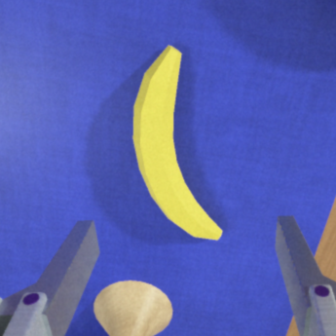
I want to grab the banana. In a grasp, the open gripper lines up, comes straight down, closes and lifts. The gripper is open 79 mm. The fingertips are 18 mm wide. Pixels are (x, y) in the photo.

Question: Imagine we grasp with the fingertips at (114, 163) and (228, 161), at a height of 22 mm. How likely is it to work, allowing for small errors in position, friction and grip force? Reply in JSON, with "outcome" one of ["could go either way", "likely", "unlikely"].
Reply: {"outcome": "could go either way"}
